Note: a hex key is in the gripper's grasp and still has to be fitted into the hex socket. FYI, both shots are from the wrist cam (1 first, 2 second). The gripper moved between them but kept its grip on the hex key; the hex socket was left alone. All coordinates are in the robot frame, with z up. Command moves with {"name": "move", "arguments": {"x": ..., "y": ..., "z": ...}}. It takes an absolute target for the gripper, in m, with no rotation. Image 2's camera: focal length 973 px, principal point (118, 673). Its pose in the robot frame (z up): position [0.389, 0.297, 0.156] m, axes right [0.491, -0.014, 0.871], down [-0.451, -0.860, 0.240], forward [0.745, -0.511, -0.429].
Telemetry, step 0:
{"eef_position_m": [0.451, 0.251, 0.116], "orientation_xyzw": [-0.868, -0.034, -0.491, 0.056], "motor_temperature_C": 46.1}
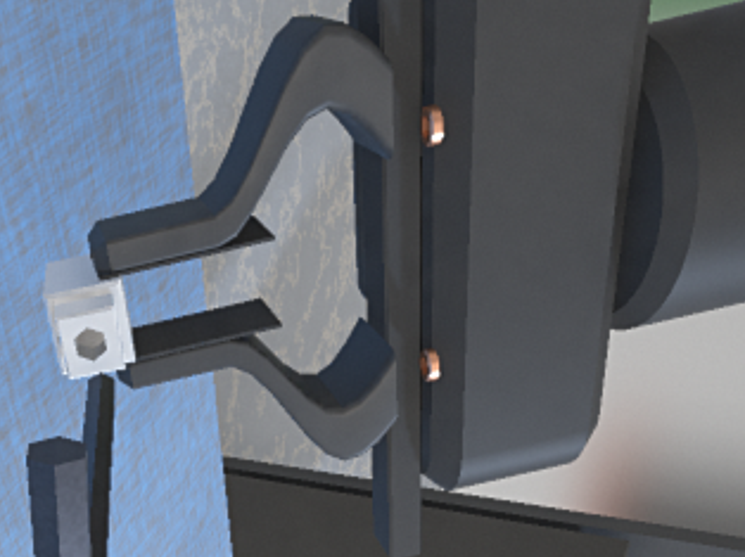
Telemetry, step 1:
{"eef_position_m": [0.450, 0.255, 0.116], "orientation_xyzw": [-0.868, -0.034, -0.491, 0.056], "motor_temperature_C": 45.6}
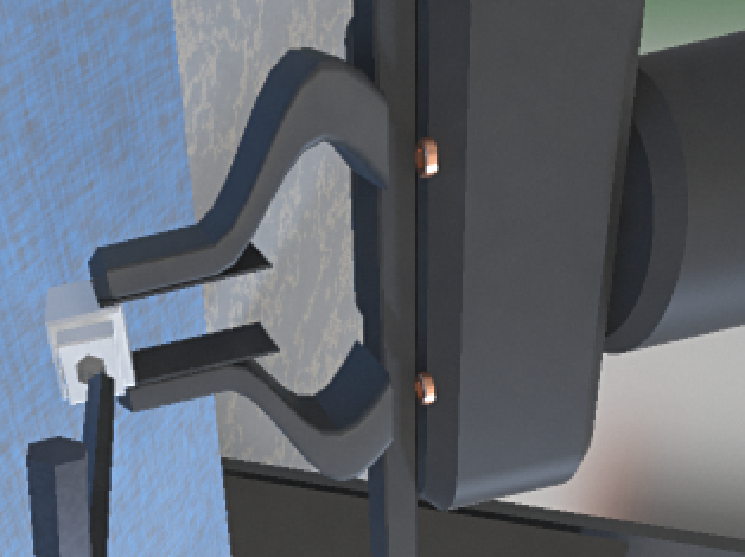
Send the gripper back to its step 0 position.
{"name": "move", "arguments": {"x": 0.451, "y": 0.251, "z": 0.116}}
